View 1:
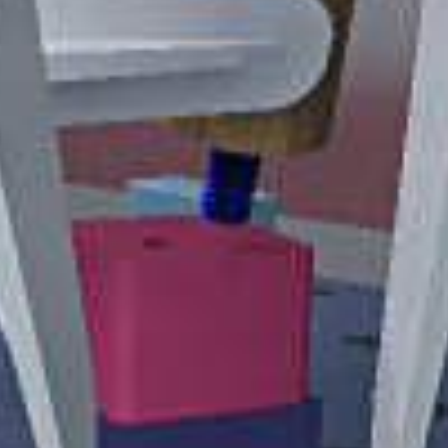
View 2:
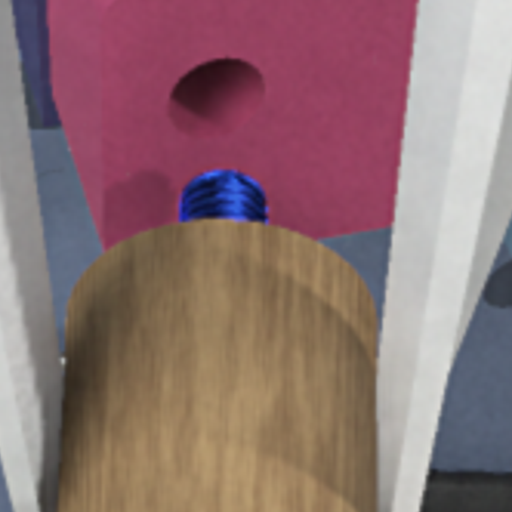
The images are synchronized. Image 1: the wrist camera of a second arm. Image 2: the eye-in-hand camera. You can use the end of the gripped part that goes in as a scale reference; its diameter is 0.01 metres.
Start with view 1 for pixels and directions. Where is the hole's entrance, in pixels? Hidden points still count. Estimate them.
(172, 243)

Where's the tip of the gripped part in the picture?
(224, 215)

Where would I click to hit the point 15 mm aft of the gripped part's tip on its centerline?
(238, 140)

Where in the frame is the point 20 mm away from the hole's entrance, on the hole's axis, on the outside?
(175, 133)

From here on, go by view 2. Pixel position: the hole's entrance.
(216, 99)

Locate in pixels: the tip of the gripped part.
(223, 199)

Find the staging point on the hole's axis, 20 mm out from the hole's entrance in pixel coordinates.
(272, 228)

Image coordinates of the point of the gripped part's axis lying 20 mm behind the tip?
(220, 337)

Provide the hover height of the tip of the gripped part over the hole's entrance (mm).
4.7

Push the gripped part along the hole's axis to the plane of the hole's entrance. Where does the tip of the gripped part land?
(211, 171)

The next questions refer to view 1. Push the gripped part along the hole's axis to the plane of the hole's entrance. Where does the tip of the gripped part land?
(223, 240)

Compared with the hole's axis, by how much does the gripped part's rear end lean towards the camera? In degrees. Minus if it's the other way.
15

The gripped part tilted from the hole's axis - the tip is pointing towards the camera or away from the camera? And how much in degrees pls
15° away

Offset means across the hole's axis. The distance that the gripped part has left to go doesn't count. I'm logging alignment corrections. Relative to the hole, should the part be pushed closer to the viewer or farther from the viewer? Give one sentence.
It should be pushed closer to the viewer.

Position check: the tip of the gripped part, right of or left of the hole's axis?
right

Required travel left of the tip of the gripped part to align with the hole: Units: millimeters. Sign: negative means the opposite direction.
9.4

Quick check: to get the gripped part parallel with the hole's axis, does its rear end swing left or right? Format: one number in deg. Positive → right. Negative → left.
-8

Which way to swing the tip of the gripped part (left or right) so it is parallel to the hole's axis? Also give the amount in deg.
8° right

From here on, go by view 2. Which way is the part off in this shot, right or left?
It's off to the left.

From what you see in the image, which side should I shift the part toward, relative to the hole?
The right

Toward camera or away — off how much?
9.8 mm away from the camera.

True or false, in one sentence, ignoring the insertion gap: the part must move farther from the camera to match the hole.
False, it must not move farther from the camera.
